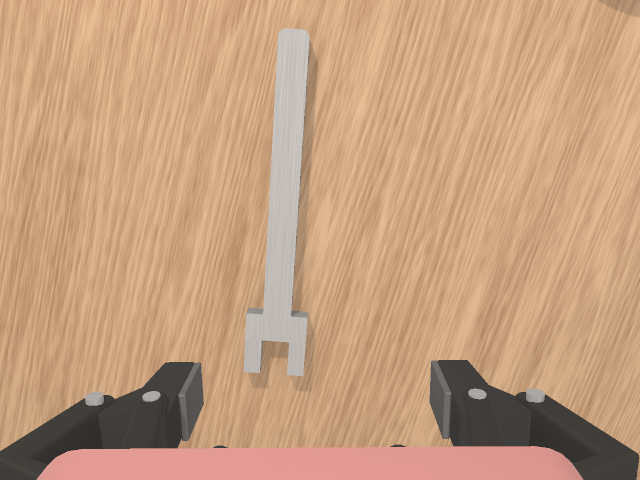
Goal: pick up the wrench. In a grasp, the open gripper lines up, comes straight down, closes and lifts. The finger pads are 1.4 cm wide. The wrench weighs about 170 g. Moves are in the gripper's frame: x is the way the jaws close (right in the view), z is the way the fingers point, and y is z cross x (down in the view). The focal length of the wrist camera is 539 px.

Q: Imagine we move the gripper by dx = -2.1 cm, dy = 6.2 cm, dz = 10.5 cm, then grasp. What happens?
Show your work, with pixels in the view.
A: Open fingertips: (215, 393) and (349, 392)
Their height above the table: 0.3 cm
Way in: clear.
Between the pads: nothing. They close 0.5 cm to the side of it.
Answer: The fingers miss it, and close on air.
